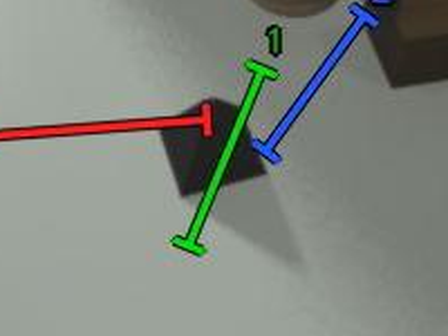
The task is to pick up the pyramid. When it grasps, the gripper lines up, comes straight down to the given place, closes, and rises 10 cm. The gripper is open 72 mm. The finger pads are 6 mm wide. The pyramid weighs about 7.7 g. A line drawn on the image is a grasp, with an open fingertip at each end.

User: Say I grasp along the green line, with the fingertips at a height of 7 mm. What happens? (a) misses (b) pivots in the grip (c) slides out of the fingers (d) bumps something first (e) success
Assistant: c
